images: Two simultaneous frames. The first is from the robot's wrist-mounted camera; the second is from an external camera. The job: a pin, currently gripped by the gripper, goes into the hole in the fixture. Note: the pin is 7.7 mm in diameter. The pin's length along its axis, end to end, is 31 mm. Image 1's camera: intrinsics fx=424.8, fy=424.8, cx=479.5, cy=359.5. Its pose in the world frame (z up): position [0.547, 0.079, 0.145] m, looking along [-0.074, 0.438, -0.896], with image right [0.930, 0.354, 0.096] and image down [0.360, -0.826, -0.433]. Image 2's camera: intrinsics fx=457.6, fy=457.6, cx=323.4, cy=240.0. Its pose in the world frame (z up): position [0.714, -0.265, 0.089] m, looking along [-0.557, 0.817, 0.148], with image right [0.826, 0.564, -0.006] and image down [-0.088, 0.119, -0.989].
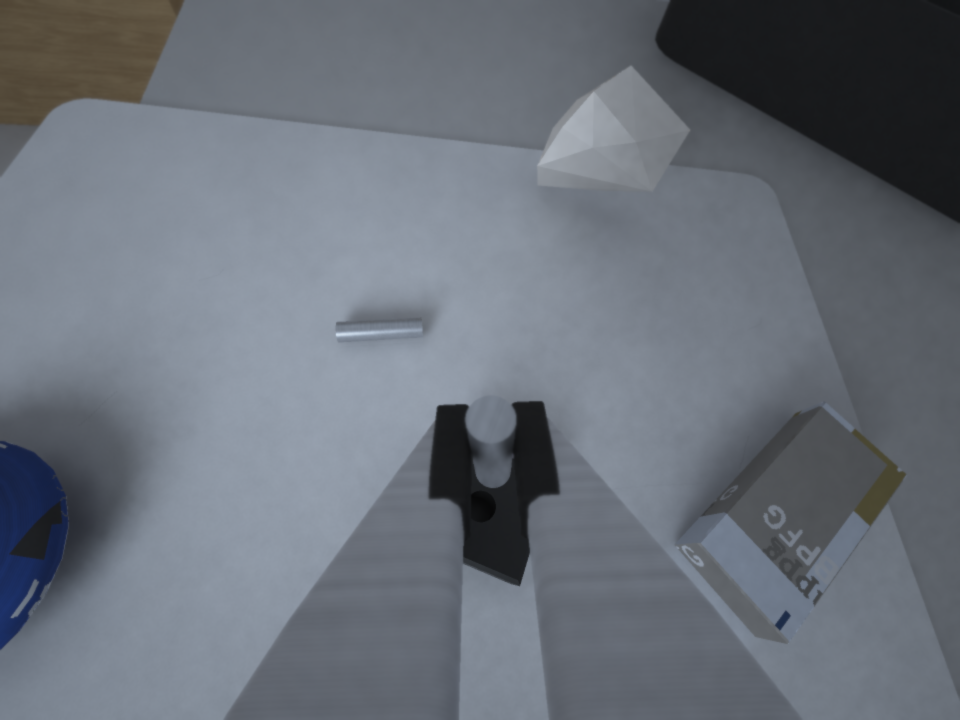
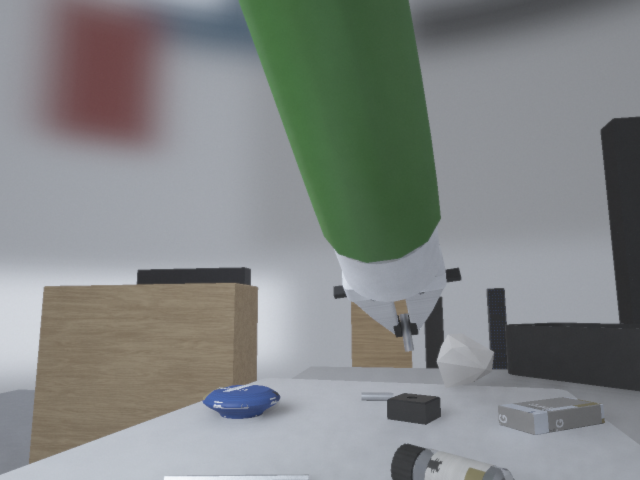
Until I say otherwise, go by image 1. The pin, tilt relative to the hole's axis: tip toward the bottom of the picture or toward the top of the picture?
Down
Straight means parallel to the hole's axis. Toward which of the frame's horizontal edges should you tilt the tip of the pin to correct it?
Toward the top edge
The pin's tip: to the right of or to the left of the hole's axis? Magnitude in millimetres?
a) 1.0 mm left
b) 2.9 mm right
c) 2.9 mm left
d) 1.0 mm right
a
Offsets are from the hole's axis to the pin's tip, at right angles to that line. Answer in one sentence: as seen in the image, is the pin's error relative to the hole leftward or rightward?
Its error is leftward.
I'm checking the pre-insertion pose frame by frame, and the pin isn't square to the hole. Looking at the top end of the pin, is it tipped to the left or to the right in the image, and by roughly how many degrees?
To the left, about 8°
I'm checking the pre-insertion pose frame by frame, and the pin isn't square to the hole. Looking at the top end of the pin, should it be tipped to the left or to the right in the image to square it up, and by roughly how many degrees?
To the right, about 8°
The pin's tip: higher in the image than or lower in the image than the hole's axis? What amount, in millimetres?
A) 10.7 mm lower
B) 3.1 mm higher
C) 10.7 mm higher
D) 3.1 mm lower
B
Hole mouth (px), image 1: [480, 506]
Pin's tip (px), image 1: [493, 469]
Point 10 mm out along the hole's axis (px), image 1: [484, 501]
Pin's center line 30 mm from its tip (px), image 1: [490, 421]
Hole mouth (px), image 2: [412, 397]
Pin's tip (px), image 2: [409, 351]
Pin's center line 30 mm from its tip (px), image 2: [403, 315]
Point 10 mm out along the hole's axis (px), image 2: [411, 384]
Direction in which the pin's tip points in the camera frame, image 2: [0.12, 0.97, -0.22]
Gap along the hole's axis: 37.0 mm
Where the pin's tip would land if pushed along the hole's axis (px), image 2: [411, 396]
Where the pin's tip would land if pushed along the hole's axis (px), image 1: [477, 495]
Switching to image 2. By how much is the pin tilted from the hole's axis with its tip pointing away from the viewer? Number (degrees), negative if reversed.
-3
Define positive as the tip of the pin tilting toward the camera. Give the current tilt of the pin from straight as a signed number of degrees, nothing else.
3
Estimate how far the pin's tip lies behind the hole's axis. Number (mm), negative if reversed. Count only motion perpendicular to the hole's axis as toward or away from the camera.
3.1
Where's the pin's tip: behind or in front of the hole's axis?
Behind
